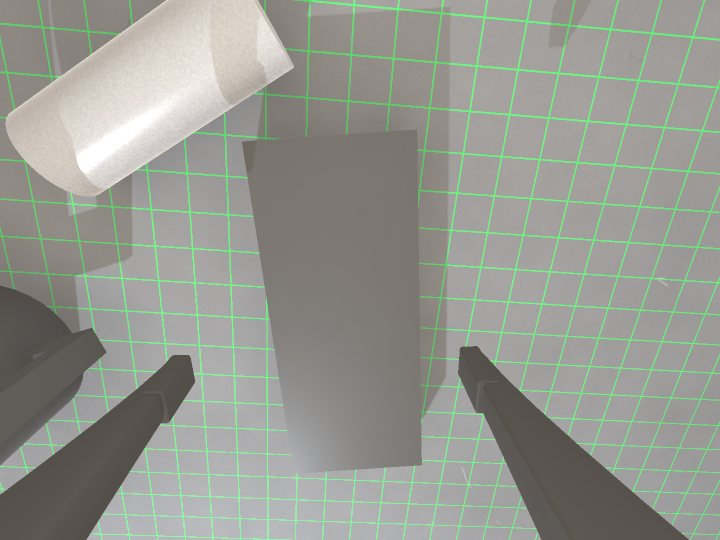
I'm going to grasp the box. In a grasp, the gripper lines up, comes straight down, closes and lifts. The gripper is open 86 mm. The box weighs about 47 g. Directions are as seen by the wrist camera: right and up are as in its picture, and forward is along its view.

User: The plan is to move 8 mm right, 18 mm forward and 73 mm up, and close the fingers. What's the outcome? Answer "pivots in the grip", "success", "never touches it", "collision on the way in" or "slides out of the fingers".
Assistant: success
